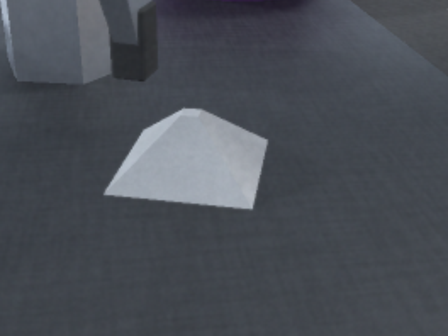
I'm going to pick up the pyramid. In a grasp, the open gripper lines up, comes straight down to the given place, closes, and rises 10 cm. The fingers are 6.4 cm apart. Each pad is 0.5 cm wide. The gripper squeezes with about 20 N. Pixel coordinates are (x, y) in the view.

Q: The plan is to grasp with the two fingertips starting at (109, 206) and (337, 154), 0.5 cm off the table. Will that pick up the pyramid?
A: No.
